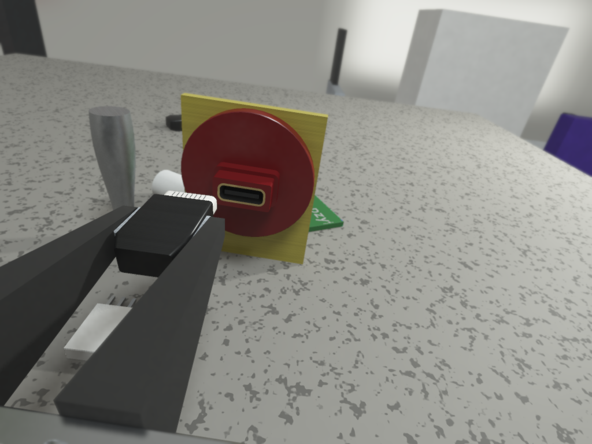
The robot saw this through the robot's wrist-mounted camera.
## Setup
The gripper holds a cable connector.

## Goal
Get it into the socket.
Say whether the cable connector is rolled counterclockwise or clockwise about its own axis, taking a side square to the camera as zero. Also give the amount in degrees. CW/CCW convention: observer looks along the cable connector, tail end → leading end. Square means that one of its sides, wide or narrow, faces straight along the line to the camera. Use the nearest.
Counterclockwise, 34 deg
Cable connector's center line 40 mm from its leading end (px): [146, 261]
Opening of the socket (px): [241, 194]

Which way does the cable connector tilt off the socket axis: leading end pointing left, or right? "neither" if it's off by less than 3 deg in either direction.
neither
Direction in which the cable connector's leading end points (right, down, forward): [0.11, -0.53, 0.84]

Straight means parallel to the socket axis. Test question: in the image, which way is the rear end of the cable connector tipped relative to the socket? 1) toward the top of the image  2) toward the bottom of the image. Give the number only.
2
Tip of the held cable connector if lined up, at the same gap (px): [226, 221]
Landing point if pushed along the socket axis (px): [210, 176]
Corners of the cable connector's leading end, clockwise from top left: [165, 189], [216, 196], [217, 211], [167, 205]

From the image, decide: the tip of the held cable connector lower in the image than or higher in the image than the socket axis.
Higher
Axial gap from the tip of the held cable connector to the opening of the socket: 25.9 mm

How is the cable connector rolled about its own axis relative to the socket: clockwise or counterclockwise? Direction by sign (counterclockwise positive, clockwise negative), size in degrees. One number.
+2
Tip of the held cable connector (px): [191, 200]
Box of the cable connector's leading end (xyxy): [165, 189, 217, 211]
